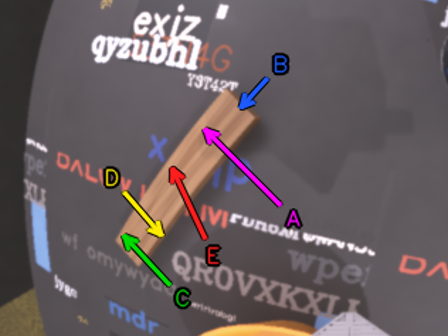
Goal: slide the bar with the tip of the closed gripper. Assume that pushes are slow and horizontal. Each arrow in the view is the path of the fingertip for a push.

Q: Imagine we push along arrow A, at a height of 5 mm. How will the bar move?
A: It slides, and turns counterclockwise by about 20° (seen from above).
